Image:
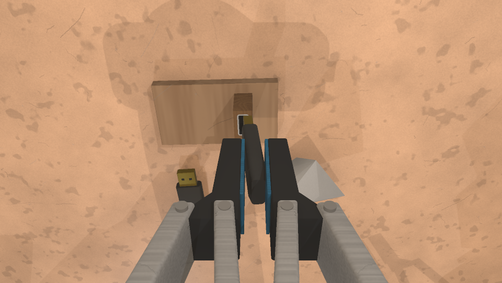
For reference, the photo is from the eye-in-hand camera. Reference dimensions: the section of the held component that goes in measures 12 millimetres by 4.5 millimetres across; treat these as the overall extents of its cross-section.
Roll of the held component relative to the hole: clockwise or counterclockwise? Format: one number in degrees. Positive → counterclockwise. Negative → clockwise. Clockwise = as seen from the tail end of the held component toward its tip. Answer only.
-2
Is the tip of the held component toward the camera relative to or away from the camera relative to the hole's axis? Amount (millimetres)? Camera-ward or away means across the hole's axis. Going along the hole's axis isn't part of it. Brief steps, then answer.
Tip at (247, 125), hole at (243, 125)
Gap along the axis ≈ 15.3 mm
Pushed straight in, it lands at (247, 110)
Its miss has a component of 14.9 px toward the camera
Scale that way ≈ 1.54 px/mm
Offset = 14.9 / 1.54 = 9.7 mm
So: 9.7 mm toward
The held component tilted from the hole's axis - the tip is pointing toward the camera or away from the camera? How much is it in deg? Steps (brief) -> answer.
If it were straight, the held component would be seen about 32° from end-on
It's seen about 33° from end-on
Its tail end leans 33 - 32 = 1° away from the camera, so its tip points toward the camera
So: 1° toward
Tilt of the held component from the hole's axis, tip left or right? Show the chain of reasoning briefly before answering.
Tip at (247, 125)
50 mm back along its center line: (257, 190)
If it were straight, that would be at (246, 189)
The difference has a component of 11.2 px right
At about 2.4 px/mm, that's 11.2 / 2.4 = 4.7 mm
Its tail end leans asin(4.7 / 50) = 5° that way, so its tip points left
So: left
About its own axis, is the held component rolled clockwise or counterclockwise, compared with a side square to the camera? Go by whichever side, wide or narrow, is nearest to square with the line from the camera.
clockwise
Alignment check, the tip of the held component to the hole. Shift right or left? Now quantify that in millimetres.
2.3 mm left
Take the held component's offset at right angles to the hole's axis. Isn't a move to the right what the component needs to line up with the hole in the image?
No
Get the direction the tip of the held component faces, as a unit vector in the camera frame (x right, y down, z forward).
[-0.09, -0.57, 0.82]
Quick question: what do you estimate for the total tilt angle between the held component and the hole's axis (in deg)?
5
